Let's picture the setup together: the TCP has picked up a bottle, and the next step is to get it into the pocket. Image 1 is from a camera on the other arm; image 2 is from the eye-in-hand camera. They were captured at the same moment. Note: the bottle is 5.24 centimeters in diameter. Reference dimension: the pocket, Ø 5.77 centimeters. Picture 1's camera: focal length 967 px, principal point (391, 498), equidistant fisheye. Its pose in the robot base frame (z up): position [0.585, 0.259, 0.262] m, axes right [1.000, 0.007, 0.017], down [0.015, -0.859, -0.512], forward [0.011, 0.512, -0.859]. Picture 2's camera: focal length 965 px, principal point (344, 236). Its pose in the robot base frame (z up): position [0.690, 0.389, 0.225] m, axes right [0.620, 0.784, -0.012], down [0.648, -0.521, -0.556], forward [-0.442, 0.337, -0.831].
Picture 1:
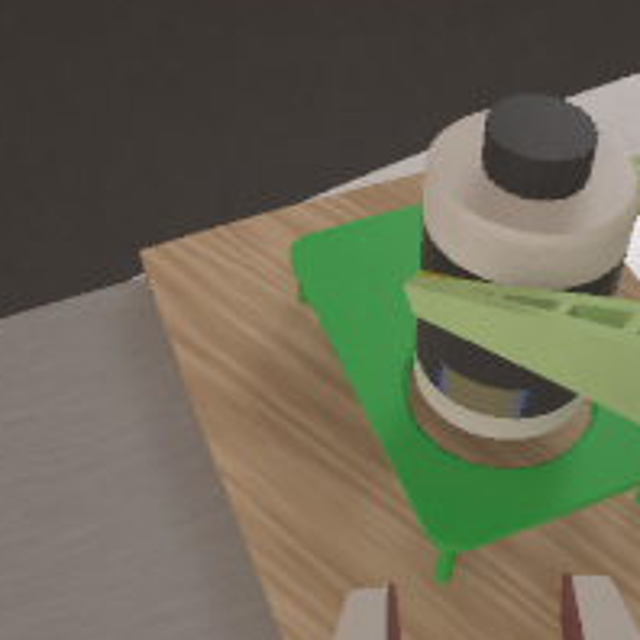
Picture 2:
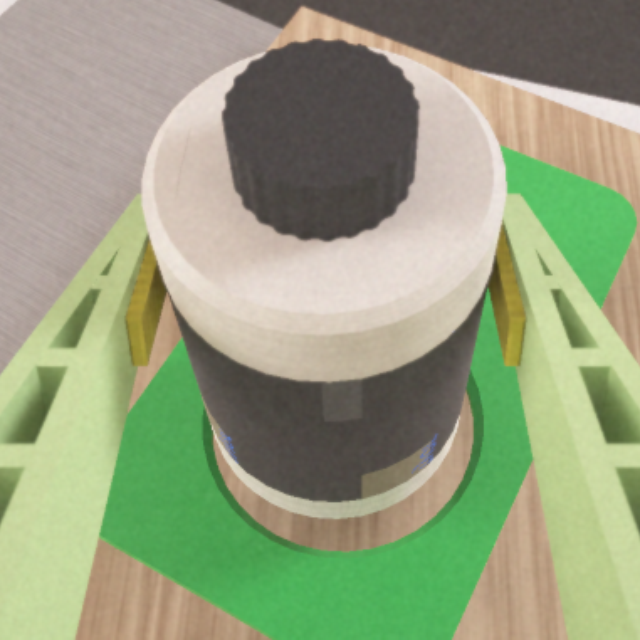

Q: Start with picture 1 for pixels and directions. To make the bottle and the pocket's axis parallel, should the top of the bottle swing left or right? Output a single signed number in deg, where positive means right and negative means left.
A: 0
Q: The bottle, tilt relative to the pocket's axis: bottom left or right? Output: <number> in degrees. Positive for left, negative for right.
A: 0
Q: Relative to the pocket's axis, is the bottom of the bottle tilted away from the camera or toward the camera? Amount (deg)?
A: 0°
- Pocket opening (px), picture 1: (501, 386)
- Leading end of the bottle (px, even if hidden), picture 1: (501, 371)
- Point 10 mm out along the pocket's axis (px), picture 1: (505, 365)
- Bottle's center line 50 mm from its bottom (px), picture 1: (521, 253)
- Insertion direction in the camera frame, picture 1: [-0.02, 0.51, 0.86]
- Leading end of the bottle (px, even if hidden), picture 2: (335, 398)
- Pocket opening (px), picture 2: (342, 415)
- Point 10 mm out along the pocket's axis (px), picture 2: (342, 396)
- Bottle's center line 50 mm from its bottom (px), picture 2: (329, 275)
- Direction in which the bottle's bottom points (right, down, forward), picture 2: [0.01, 0.56, 0.83]
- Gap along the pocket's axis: 9 mm
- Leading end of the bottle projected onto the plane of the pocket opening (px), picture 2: (336, 415)
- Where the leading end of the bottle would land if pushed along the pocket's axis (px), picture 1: (498, 388)
